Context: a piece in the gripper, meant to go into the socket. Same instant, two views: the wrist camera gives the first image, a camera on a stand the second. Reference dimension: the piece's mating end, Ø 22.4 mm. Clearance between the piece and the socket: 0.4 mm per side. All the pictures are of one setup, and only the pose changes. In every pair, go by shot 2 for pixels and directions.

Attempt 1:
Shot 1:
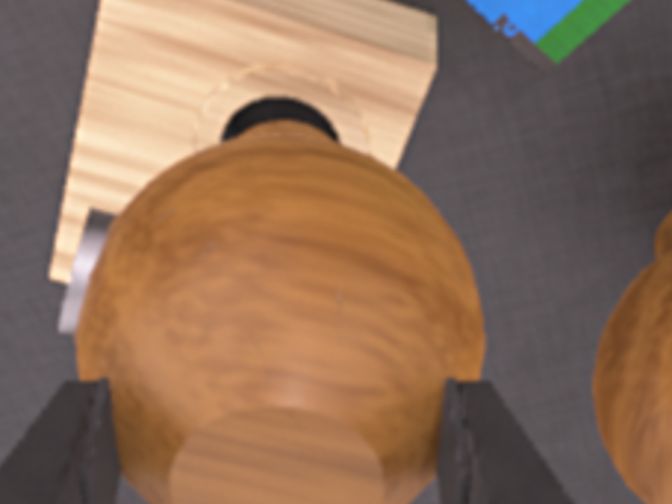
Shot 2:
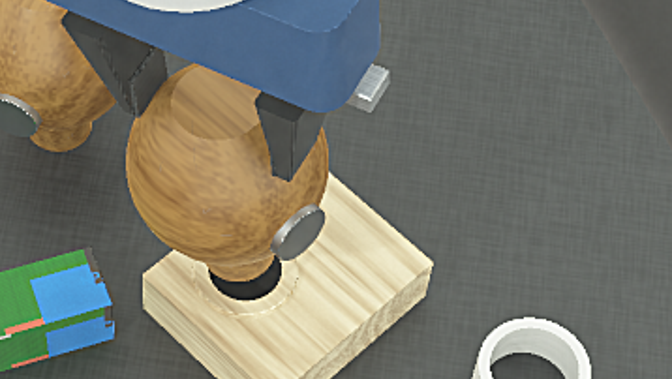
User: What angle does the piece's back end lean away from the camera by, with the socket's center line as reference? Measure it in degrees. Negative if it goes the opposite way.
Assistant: 0

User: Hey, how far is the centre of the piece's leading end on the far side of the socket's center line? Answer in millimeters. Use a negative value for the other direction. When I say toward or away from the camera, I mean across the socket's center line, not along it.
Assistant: -0.4

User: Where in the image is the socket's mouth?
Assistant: (245, 268)

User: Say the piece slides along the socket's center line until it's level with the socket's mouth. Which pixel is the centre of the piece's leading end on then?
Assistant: (238, 269)

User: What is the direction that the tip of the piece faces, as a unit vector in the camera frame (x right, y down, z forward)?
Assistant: [0.04, 0.52, 0.85]

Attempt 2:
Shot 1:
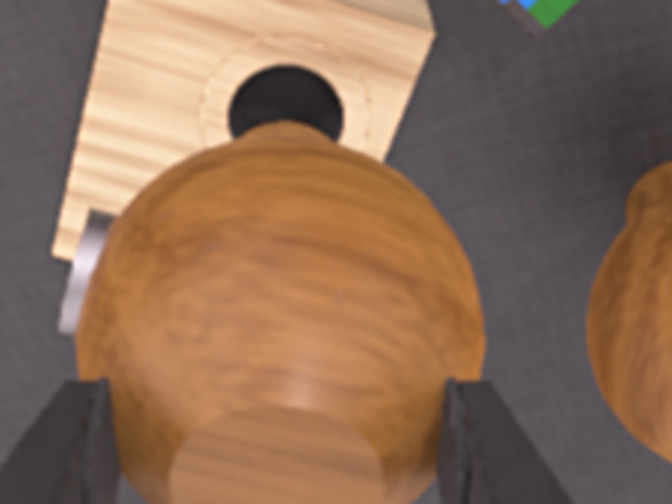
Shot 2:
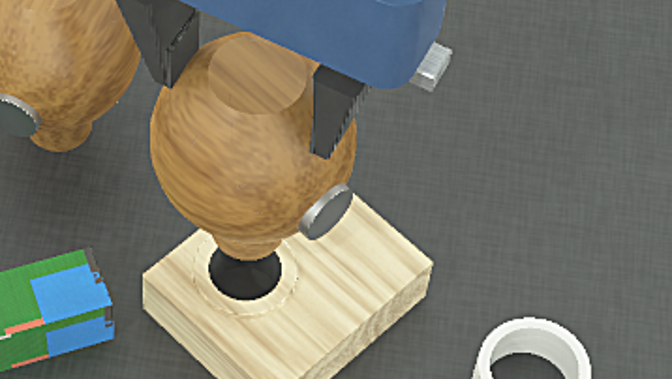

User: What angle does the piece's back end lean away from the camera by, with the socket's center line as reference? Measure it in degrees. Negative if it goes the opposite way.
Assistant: 0

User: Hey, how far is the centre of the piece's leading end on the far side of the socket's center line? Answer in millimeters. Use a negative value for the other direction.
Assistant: 0.0

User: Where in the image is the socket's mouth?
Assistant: (245, 268)

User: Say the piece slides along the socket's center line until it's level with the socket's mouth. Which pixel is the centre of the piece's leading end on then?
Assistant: (245, 268)

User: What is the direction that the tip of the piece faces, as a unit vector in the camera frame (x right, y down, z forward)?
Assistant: [-0.05, 0.51, 0.86]

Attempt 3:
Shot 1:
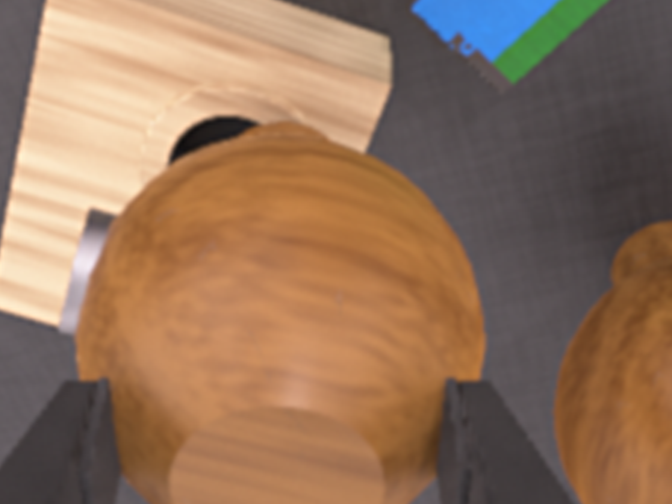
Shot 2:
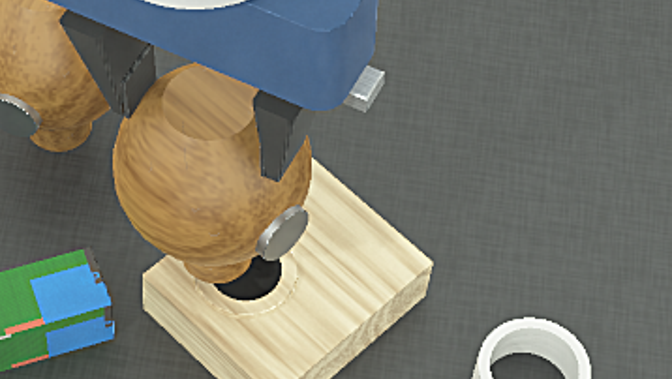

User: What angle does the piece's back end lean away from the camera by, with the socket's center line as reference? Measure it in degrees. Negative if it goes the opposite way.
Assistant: +1

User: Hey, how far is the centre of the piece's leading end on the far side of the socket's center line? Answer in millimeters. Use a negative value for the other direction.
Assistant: +3.6

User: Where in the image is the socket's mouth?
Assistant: (245, 268)

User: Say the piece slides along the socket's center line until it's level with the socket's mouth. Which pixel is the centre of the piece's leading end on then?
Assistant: (216, 257)

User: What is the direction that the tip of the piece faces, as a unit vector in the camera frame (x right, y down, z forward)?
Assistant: [-0.01, 0.54, 0.84]

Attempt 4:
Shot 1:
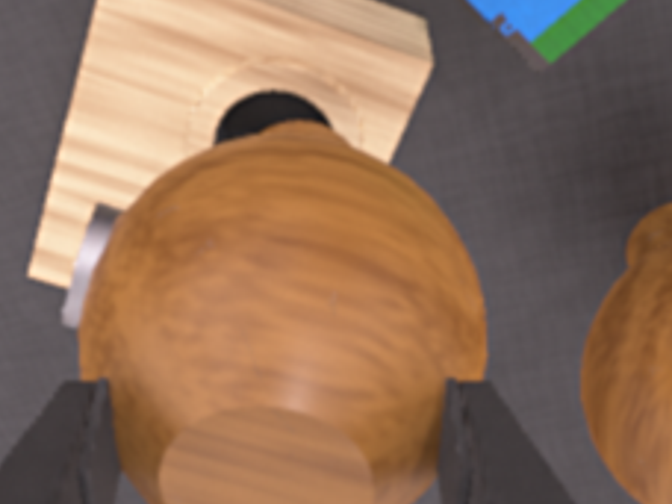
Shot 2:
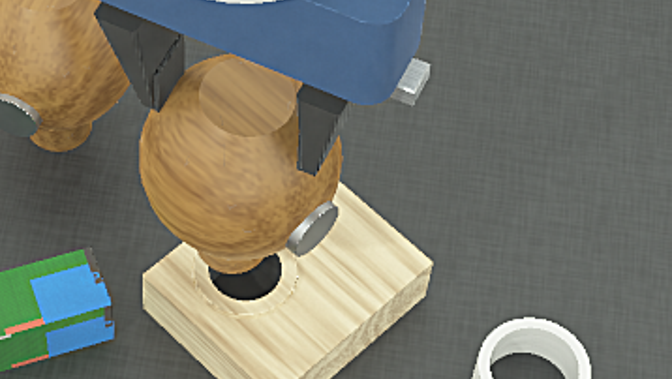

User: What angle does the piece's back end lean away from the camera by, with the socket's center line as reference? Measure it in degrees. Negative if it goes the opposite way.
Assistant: -1

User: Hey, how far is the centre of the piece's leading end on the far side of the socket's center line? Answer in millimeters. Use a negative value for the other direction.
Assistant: +2.0

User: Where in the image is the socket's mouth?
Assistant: (245, 268)

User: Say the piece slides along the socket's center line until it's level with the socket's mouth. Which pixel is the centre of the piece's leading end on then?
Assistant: (230, 262)

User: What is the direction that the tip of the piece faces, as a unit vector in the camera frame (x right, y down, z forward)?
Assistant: [-0.09, 0.50, 0.86]
